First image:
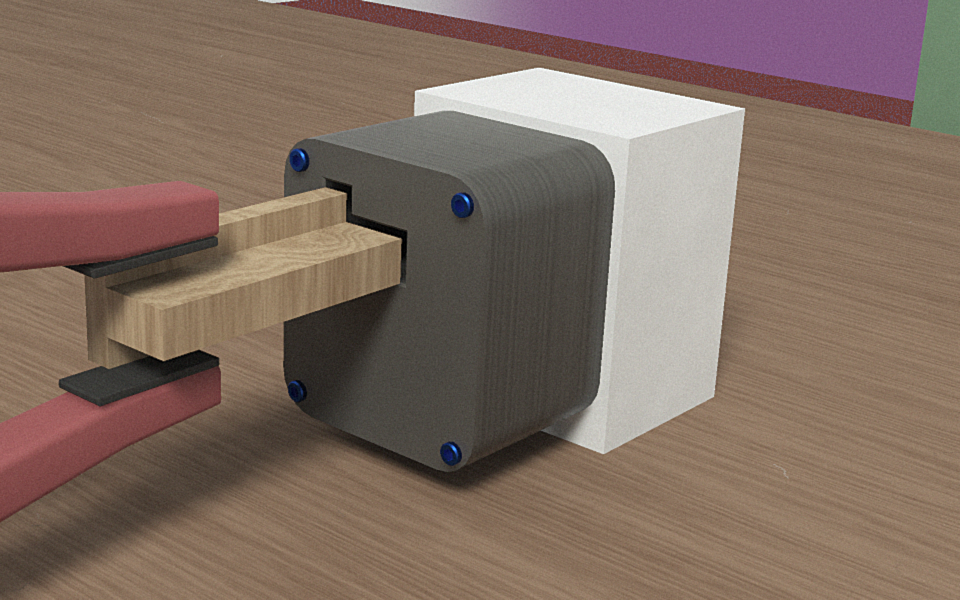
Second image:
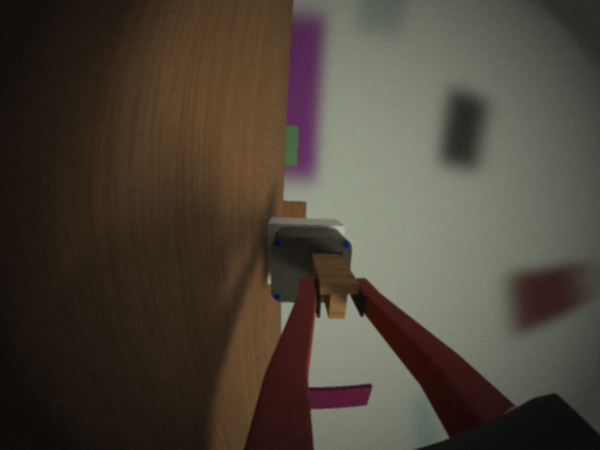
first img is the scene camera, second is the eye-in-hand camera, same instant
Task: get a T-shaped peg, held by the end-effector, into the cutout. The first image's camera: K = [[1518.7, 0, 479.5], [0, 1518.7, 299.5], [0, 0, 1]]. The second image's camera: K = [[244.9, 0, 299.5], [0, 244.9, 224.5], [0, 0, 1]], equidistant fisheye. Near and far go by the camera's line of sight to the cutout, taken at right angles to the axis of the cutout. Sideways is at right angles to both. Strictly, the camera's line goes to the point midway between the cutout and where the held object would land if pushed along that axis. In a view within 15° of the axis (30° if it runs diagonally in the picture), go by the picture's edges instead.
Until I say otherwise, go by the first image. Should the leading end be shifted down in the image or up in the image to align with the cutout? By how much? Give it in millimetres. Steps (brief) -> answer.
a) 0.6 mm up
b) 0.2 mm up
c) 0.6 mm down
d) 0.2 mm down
Leading end at [361, 249], cutout at [362, 245]
Gap along the axis ≈ 0.2 mm
Pushed straight in, it lands at [362, 248]
Its miss has a component of 2.9 px down in the image
Scale that way ≈ 4.6 px/mm
Offset = 2.9 / 4.6 = 0.6 mm
Final answer: a
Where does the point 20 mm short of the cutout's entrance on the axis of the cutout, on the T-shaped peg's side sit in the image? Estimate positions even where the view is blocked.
[296, 264]
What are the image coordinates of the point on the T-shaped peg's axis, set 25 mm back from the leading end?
[277, 274]
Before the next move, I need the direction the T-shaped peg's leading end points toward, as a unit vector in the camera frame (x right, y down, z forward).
[0.64, -0.23, 0.73]
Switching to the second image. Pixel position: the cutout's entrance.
[326, 266]
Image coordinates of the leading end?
[325, 266]
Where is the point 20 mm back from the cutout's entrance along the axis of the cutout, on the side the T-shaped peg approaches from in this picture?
[329, 275]
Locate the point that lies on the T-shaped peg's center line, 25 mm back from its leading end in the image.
[329, 277]
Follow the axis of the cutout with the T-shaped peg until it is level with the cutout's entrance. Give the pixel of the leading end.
[325, 266]
